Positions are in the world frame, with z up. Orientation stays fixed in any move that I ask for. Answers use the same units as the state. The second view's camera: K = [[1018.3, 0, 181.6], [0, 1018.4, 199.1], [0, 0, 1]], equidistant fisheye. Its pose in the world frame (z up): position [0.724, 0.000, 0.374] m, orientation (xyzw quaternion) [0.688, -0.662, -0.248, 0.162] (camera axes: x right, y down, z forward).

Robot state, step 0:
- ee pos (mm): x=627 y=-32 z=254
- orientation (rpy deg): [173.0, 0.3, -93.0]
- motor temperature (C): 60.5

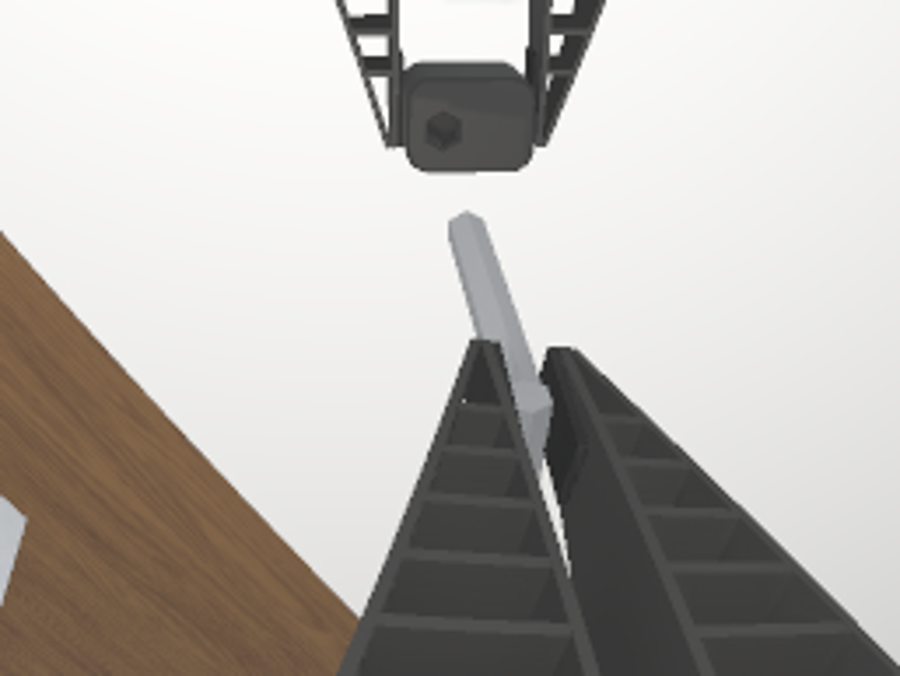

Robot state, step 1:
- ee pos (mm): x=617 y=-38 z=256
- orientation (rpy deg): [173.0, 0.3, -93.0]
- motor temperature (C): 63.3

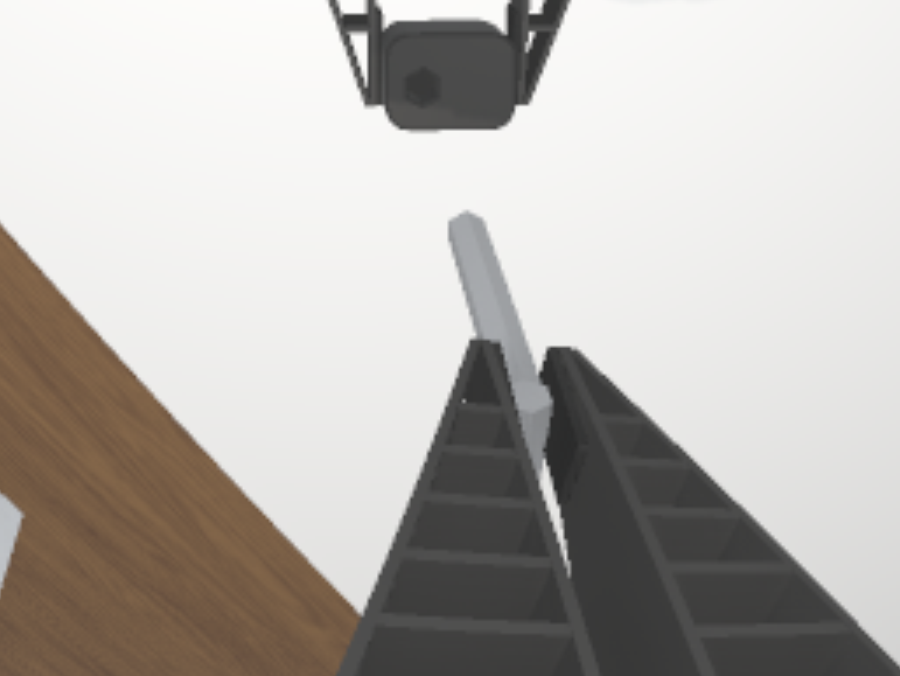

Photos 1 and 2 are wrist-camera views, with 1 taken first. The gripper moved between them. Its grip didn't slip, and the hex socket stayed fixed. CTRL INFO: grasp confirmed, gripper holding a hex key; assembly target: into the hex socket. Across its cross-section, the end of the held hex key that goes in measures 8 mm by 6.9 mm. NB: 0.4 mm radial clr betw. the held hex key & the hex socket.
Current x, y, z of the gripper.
x=617 y=-38 z=256
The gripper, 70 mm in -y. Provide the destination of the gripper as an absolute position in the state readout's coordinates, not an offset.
x=617 y=-108 z=256
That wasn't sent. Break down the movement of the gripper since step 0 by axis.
x=-10 y=-6 z=2
